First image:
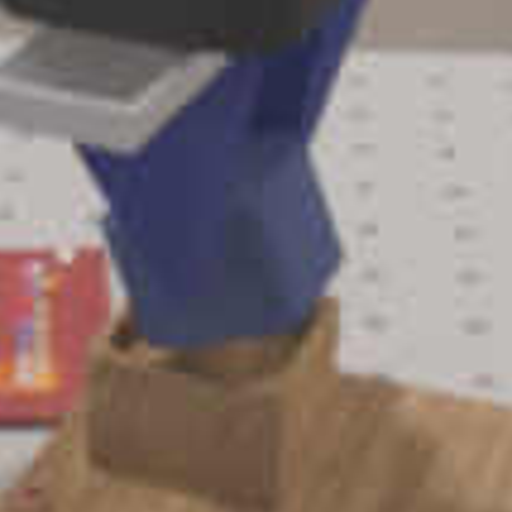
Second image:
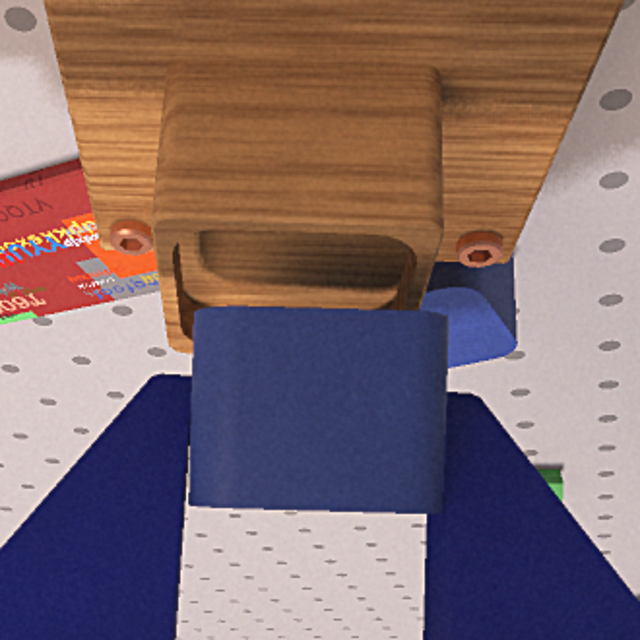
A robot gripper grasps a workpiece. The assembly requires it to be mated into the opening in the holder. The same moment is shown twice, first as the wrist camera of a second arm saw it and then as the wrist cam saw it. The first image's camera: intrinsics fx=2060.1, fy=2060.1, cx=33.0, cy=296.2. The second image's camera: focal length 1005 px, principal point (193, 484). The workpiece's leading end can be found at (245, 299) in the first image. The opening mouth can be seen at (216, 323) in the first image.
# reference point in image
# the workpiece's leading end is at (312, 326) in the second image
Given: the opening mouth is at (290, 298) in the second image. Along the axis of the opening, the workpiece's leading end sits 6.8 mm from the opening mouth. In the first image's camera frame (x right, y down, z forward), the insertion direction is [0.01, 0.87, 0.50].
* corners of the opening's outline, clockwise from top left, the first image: (163, 266), (329, 299), (273, 386), (98, 348)
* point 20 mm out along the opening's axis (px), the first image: (220, 208)
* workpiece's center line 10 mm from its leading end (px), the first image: (224, 241)
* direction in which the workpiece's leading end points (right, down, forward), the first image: [0.35, 0.87, 0.35]
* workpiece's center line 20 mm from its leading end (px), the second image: (307, 501)
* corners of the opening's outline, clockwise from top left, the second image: (168, 227), (425, 236), (389, 355), (183, 347)
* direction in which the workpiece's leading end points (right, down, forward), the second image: [0.03, -1.00, -0.02]
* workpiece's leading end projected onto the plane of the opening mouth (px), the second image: (314, 275)
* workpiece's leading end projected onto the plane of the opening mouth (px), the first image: (243, 338)
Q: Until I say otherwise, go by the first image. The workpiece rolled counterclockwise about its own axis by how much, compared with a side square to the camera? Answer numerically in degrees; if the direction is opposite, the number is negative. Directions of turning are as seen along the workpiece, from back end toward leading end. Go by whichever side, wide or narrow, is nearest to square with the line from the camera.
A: -30.2
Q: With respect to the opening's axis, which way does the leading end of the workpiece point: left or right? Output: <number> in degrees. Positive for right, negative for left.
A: 20.3
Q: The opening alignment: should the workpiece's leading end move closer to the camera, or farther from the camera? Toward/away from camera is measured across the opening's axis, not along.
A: farther
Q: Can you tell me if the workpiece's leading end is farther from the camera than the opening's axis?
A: no
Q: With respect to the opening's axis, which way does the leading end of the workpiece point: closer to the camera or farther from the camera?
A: closer
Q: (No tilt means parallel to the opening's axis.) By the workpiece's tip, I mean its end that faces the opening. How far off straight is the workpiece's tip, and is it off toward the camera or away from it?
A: 5.7°, toward the camera
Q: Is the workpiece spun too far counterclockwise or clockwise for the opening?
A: Clockwise
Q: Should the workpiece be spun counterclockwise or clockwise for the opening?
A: Counterclockwise
